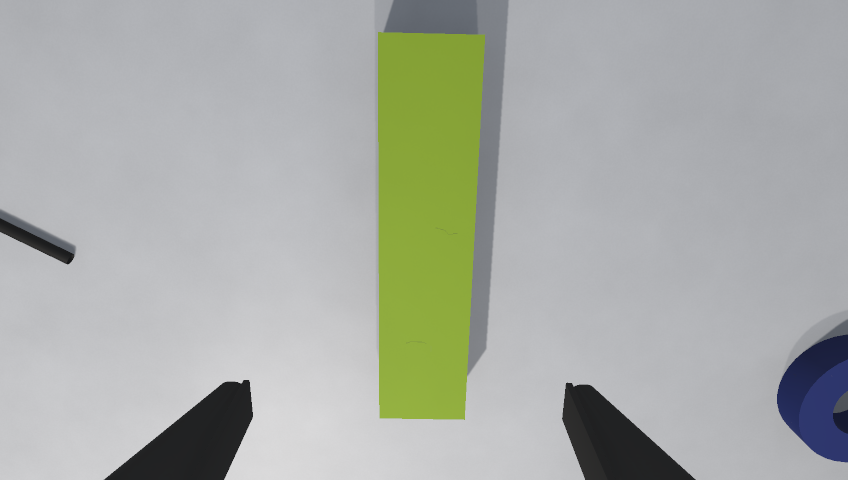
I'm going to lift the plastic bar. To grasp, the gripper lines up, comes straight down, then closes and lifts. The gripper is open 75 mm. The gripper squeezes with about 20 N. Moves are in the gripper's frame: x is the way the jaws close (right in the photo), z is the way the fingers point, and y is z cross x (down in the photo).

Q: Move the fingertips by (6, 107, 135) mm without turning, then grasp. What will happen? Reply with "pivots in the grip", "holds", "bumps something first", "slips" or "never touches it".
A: never touches it

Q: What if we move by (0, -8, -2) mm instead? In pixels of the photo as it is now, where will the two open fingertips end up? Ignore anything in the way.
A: (246, 374) and (568, 377)
